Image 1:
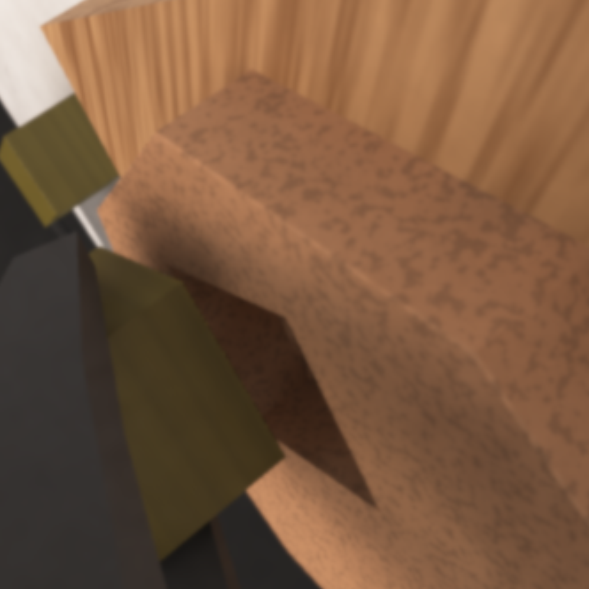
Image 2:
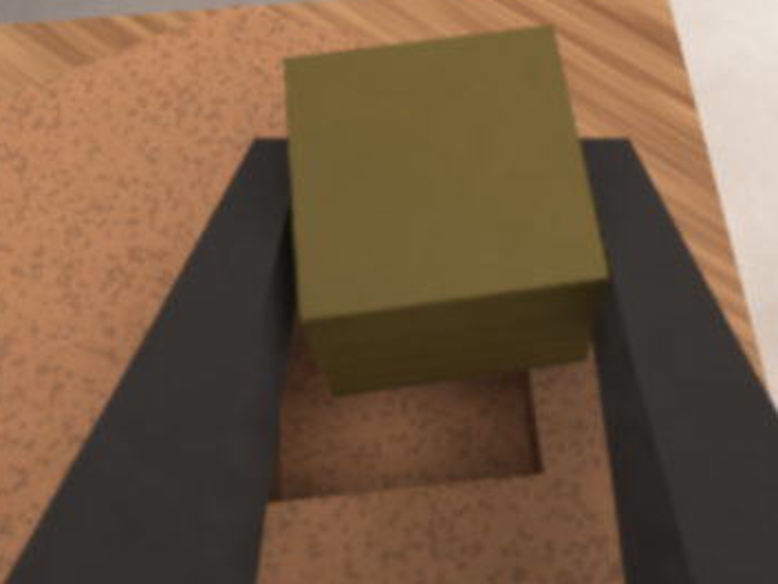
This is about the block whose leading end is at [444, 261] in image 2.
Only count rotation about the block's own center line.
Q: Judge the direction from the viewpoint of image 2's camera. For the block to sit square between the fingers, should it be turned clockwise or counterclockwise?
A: Clockwise
